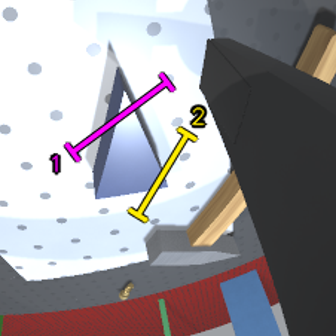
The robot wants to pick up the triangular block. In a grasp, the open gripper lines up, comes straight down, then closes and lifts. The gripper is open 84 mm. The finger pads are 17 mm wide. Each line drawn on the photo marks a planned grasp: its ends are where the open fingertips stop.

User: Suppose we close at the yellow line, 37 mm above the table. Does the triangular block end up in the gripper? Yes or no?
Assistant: No
